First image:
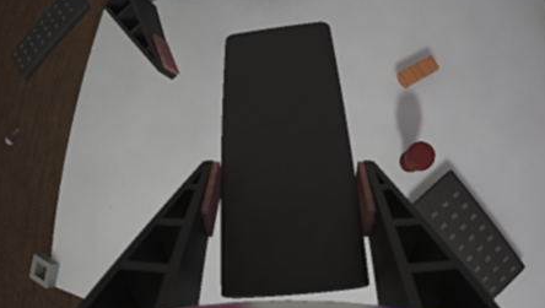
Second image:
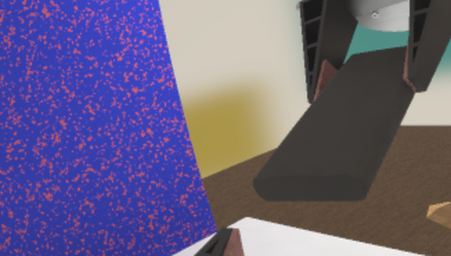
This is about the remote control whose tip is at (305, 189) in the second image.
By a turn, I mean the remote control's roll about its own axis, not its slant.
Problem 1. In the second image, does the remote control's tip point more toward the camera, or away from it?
Toward
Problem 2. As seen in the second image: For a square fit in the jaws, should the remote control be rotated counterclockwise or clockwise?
Counterclockwise
